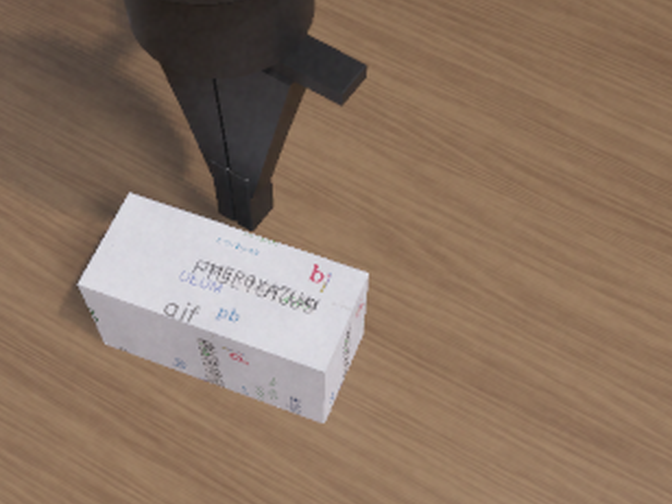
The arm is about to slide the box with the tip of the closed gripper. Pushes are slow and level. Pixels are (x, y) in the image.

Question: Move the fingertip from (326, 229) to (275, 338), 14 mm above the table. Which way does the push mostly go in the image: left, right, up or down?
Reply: down

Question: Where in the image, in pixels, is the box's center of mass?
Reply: (228, 310)

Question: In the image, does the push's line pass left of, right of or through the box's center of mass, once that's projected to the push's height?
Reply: Right of it

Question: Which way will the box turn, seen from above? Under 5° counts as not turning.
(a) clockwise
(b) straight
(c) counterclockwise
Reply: a
